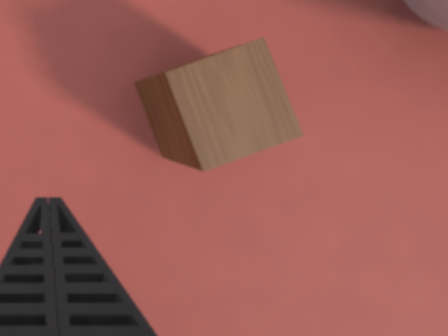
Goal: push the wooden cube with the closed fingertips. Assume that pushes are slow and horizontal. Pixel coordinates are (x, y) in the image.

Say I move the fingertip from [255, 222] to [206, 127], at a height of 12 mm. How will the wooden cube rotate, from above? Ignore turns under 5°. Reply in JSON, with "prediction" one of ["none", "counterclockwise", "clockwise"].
{"prediction": "none"}
